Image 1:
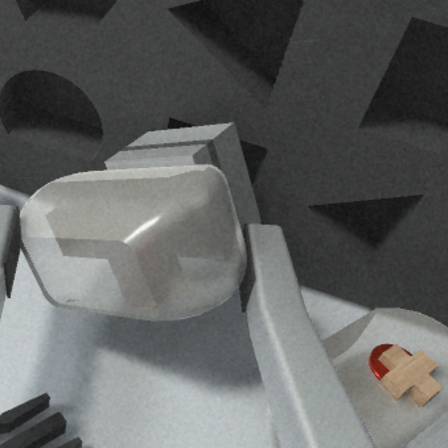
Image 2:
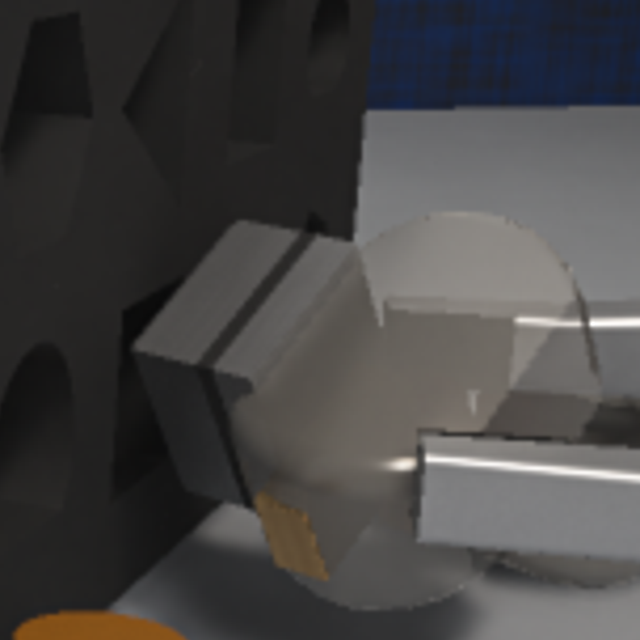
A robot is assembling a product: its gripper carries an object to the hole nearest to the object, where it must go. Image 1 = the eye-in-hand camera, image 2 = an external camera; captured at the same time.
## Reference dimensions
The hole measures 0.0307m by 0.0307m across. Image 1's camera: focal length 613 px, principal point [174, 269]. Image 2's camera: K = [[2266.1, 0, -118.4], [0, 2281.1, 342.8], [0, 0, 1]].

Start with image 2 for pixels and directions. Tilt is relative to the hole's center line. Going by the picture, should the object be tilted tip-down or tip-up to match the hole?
tip-down

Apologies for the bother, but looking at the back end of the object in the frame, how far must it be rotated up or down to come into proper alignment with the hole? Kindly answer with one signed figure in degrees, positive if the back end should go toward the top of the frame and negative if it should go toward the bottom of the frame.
+5°

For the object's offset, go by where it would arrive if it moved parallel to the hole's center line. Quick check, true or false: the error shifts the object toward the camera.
True

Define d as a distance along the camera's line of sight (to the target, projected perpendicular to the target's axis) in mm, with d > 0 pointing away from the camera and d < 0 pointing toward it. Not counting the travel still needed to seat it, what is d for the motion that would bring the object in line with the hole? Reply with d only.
1.2

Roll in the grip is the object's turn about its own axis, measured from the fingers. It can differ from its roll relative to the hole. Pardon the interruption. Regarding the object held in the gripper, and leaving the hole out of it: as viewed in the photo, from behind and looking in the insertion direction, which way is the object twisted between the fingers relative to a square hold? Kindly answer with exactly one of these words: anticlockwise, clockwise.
anticlockwise

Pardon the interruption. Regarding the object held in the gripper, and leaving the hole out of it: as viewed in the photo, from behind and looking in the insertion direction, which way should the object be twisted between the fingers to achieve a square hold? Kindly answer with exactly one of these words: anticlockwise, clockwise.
clockwise

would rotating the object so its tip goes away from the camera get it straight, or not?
no

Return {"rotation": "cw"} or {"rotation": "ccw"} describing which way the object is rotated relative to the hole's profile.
{"rotation": "ccw"}

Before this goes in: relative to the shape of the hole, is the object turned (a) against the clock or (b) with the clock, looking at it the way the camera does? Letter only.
a

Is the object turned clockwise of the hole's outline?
No.

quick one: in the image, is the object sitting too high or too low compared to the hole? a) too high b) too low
a

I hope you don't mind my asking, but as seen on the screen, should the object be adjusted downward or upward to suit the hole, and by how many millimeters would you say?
Downward, 6.4 mm

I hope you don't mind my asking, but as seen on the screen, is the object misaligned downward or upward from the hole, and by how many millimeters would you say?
Upward, 6.4 mm
